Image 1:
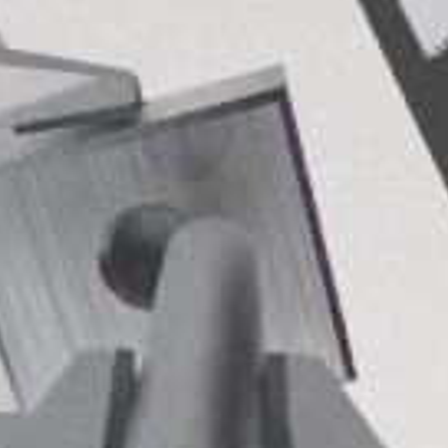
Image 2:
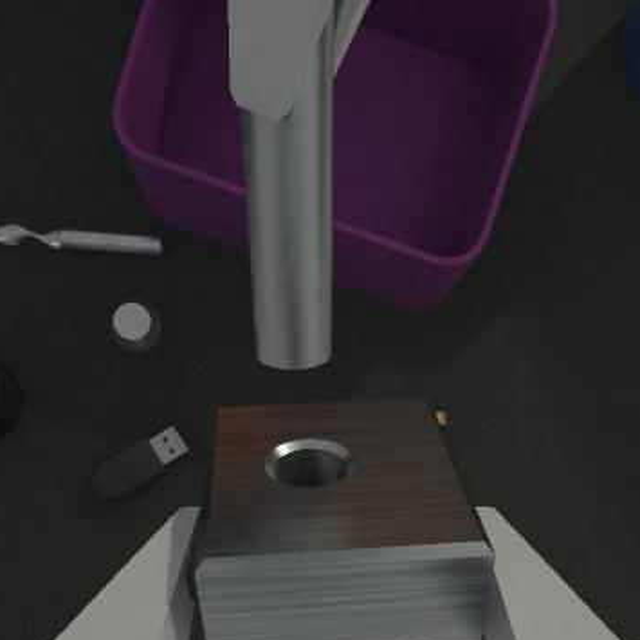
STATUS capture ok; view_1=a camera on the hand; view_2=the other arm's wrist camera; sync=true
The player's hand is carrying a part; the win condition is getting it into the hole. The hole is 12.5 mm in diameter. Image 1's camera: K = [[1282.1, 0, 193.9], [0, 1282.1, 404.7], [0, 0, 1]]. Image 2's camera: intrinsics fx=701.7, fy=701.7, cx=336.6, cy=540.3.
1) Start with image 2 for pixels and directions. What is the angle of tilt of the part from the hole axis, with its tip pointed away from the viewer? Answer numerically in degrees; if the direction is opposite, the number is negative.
1

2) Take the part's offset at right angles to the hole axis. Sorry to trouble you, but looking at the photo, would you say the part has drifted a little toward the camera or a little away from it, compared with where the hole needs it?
away

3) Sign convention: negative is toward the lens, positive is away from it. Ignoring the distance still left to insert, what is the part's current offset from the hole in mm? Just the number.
8.8

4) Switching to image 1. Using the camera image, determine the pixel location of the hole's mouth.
(153,258)

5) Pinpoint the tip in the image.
(213,266)

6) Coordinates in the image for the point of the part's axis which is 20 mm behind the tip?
(207,327)

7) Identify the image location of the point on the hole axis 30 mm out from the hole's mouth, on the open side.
(136,340)

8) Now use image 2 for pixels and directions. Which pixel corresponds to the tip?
(294,353)

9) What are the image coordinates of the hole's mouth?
(309,461)

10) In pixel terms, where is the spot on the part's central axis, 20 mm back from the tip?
(290,219)

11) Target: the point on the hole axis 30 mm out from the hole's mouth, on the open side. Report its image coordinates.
(303,274)

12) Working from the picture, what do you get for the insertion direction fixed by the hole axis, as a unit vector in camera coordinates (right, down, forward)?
[0.01, 0.79, 0.62]

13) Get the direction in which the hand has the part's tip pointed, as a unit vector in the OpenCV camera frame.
[-0.01, 0.78, 0.63]

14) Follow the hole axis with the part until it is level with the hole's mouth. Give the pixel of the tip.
(298,435)

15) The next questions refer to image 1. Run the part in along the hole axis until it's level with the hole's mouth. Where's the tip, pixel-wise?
(215,231)
